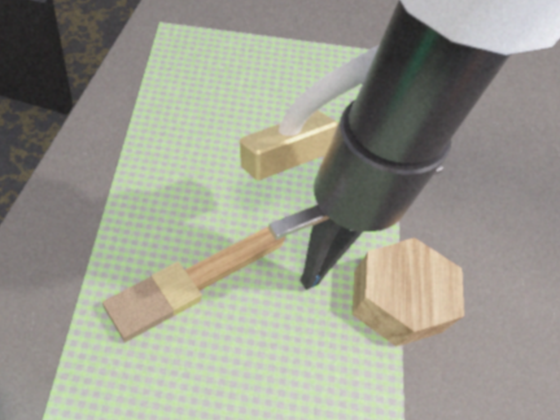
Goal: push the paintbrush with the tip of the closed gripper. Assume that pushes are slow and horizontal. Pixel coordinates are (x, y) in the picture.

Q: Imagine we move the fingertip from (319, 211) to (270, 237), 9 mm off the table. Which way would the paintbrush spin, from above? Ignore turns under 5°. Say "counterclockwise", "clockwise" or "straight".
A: straight

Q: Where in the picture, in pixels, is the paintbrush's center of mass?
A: (189, 281)

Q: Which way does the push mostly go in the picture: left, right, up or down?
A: left
